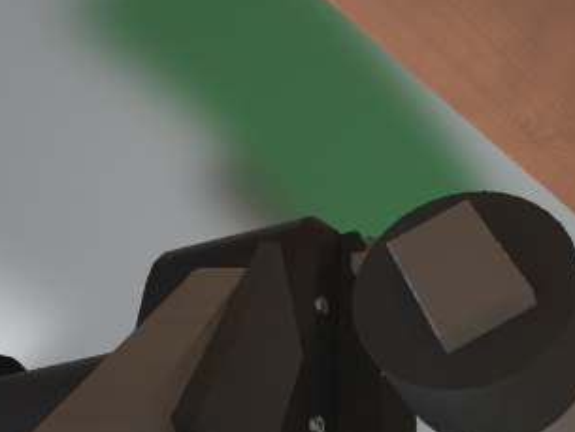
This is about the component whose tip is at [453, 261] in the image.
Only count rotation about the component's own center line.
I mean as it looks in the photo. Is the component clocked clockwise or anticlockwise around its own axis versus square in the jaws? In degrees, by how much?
21.6 degrees anticlockwise

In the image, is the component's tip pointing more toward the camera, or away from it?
Toward

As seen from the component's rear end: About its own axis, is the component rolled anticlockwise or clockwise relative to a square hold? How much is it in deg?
21.6 degrees clockwise
